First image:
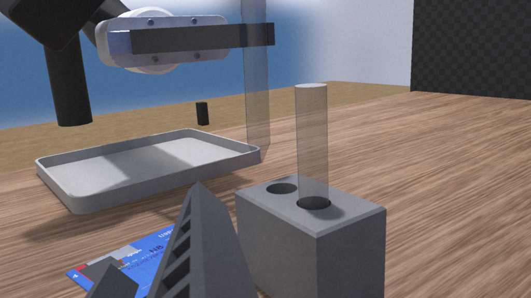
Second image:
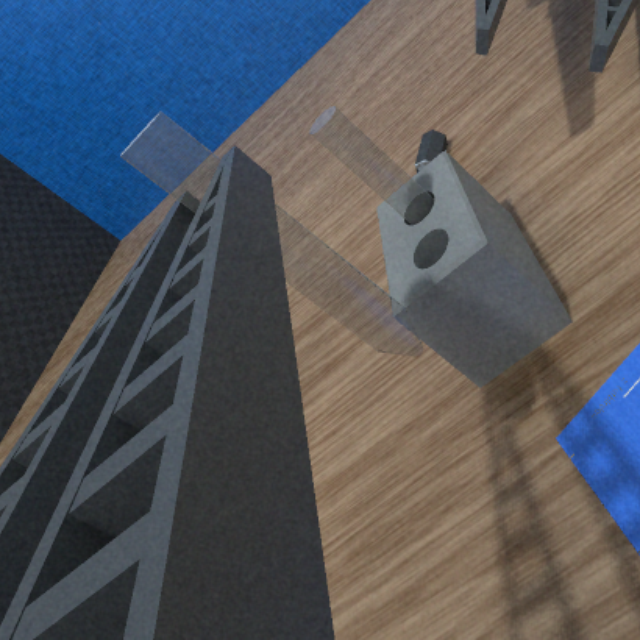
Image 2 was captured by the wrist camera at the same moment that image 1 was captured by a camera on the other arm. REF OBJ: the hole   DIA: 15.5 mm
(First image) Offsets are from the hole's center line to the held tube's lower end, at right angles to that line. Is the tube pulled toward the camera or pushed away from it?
pushed
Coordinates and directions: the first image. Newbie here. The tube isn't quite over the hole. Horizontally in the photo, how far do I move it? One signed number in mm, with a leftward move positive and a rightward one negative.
-11.0 mm
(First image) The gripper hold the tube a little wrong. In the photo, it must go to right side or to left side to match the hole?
Right side
